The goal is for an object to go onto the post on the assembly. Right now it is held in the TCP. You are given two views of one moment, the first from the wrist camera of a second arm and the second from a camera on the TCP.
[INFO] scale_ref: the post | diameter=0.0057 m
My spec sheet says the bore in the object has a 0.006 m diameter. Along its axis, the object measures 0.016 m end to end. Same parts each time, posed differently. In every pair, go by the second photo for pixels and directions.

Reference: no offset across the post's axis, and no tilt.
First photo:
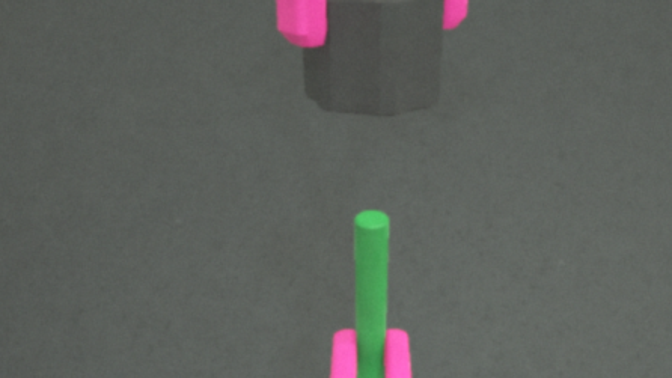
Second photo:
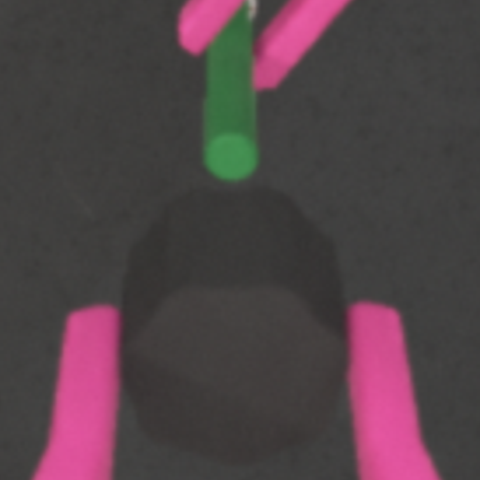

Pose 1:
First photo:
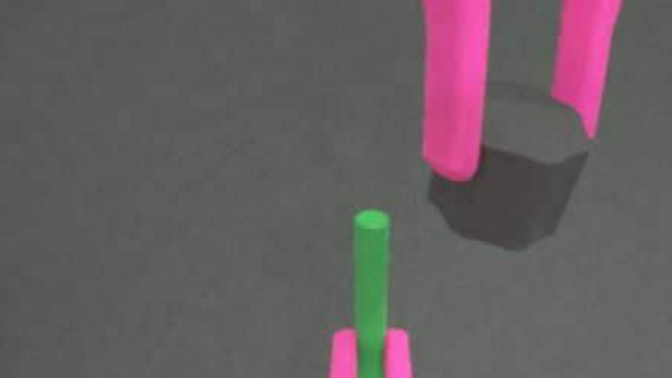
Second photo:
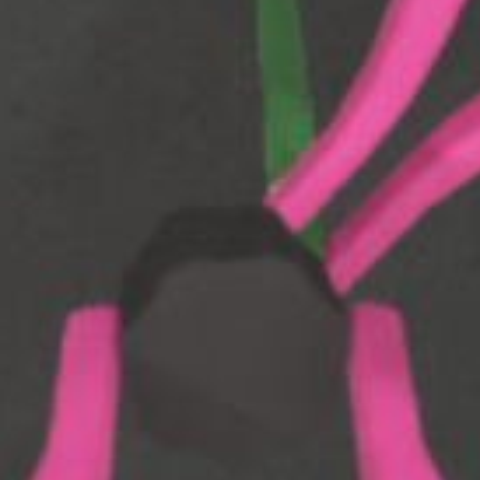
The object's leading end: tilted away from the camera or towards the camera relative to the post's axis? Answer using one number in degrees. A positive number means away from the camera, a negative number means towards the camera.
+13
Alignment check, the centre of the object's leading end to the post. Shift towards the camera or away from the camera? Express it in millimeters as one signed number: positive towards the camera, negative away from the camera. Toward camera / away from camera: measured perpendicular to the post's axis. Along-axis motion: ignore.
-18.3
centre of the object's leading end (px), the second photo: (224, 298)

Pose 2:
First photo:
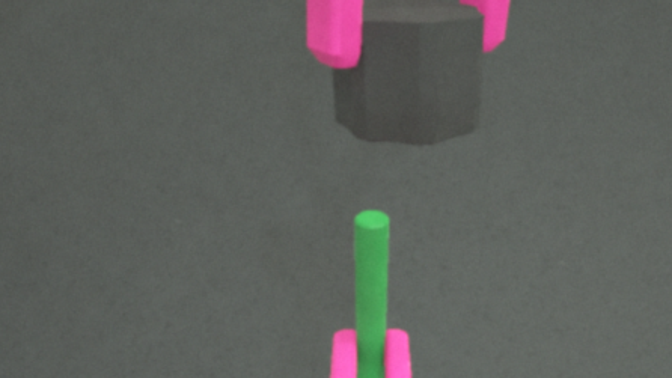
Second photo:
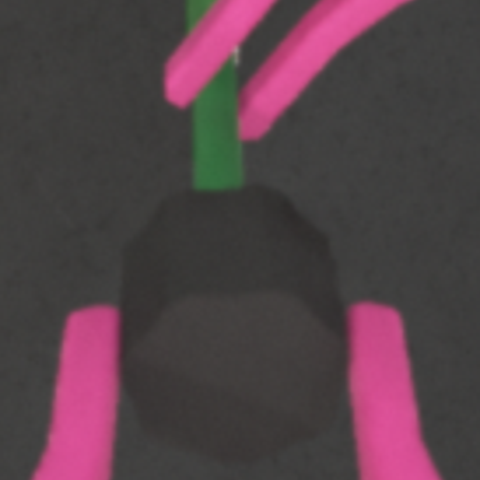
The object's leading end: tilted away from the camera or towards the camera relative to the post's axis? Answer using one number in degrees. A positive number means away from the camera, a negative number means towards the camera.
-2
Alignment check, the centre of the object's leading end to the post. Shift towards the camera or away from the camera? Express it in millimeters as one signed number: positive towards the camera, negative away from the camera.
-8.4
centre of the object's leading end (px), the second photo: (225, 268)

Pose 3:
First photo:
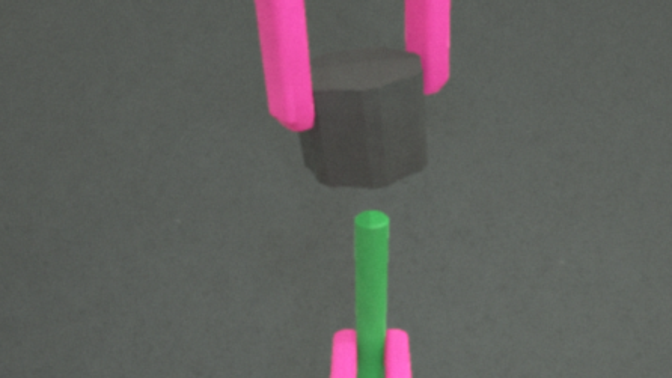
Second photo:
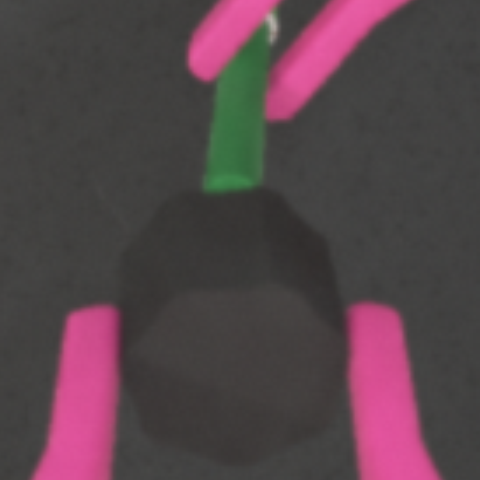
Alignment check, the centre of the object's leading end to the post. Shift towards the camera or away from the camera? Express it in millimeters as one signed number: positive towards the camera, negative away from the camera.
+1.5
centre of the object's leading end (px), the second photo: (225, 272)

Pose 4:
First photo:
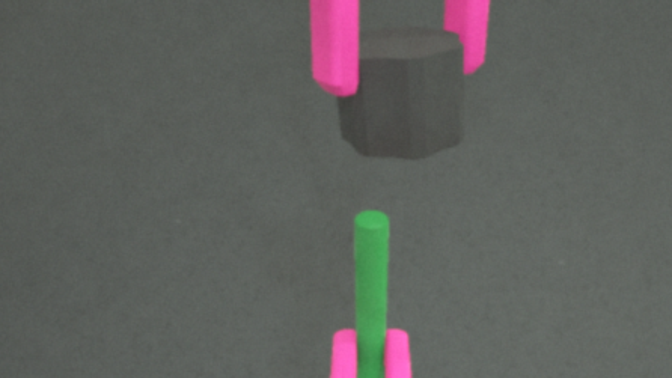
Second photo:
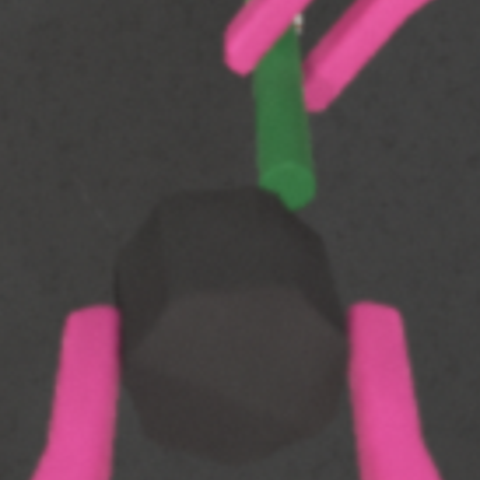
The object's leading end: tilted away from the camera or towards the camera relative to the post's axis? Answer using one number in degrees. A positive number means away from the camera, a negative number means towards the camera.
-2
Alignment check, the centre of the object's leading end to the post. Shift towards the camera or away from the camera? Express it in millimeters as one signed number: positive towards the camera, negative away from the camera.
+0.6
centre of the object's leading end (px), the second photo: (220, 271)

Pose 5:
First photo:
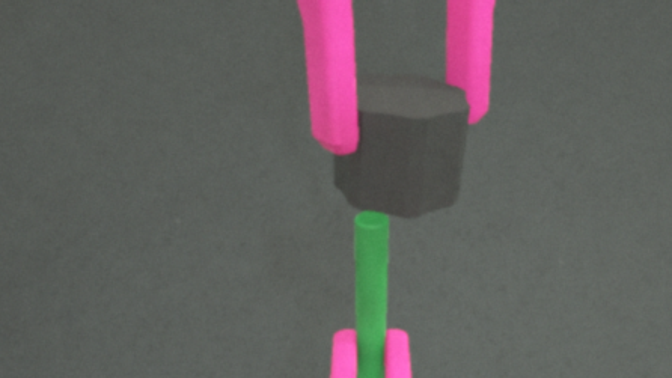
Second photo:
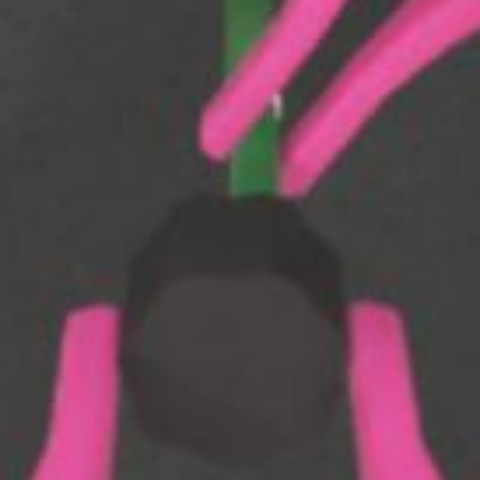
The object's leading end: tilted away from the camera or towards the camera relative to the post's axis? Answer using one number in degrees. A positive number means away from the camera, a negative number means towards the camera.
+2
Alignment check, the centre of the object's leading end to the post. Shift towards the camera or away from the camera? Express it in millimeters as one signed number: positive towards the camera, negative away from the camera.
-3.5
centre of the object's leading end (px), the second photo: (235, 282)
